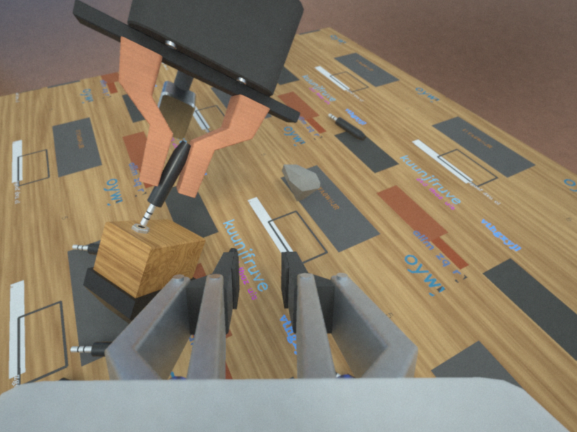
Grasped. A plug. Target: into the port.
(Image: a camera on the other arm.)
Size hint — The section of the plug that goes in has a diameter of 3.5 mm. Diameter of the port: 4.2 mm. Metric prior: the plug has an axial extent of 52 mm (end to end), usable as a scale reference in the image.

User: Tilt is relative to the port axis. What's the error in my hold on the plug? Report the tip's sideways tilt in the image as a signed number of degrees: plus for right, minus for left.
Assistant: -11°
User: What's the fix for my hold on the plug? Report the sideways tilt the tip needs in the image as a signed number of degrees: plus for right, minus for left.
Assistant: 11°
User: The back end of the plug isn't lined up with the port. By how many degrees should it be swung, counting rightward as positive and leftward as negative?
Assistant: -11°
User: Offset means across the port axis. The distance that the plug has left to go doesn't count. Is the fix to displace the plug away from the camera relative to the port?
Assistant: Yes
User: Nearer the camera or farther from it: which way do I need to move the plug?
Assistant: Farther from it.
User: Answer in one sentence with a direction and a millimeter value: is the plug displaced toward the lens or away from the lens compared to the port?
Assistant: It is displaced 4.0 mm toward the lens.
